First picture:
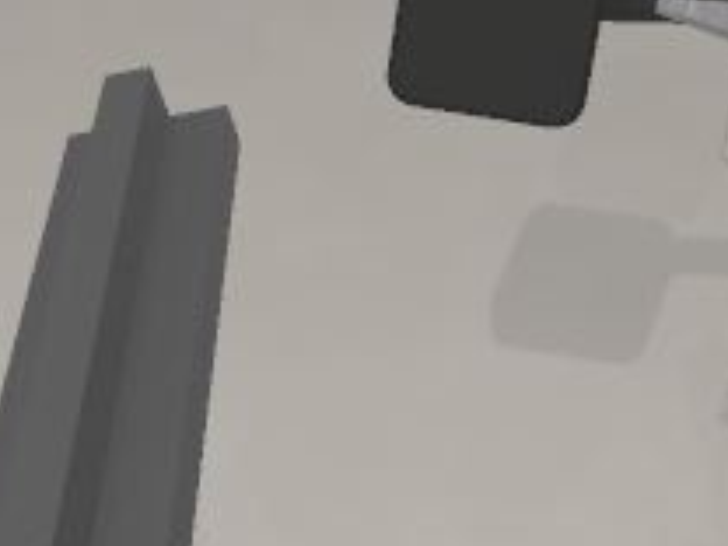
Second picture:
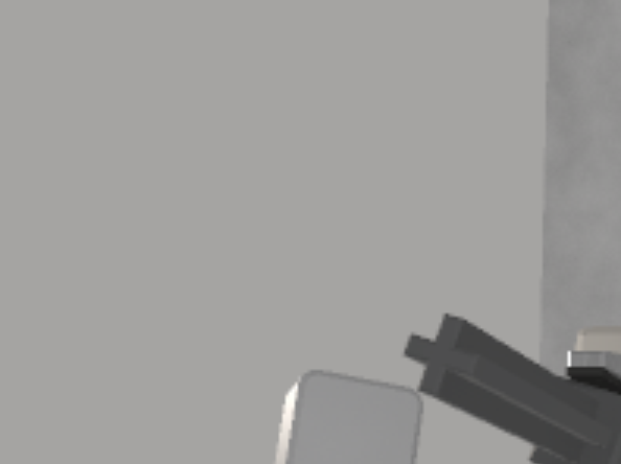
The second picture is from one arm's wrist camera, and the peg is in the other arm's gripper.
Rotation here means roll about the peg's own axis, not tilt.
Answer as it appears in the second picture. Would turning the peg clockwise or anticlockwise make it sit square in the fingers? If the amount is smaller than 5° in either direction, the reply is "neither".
Anticlockwise
